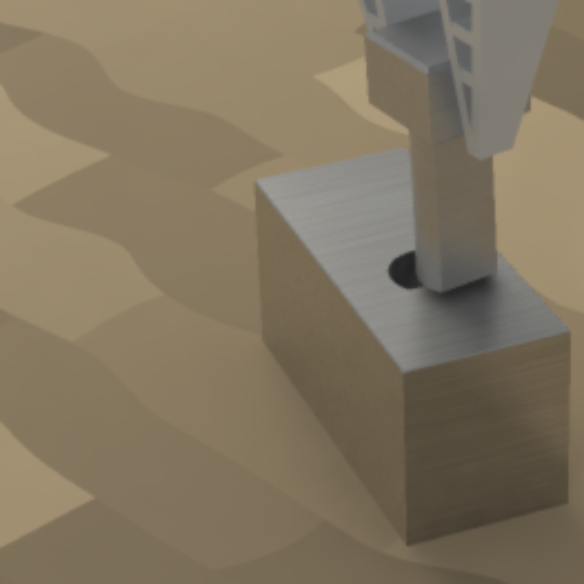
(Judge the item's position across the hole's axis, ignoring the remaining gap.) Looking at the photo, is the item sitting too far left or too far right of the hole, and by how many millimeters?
Too far right, 6 mm
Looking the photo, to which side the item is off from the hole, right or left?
Right
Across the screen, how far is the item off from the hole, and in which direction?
6 mm to the right
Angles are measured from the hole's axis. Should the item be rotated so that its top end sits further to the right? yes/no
yes
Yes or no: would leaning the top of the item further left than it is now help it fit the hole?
no
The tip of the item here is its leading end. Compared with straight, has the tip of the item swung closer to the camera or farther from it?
closer
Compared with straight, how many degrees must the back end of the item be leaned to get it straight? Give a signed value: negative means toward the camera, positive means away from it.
-2°
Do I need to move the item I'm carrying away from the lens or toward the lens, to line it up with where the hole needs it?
I need to move it away from the lens.
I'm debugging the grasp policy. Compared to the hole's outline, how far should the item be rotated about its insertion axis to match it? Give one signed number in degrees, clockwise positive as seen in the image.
9°
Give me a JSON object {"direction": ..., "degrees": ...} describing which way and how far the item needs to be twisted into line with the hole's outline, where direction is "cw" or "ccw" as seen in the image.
{"direction": "cw", "degrees": 9}
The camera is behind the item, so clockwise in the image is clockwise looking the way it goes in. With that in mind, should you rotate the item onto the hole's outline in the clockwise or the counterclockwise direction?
Rotate it in the clockwise direction.
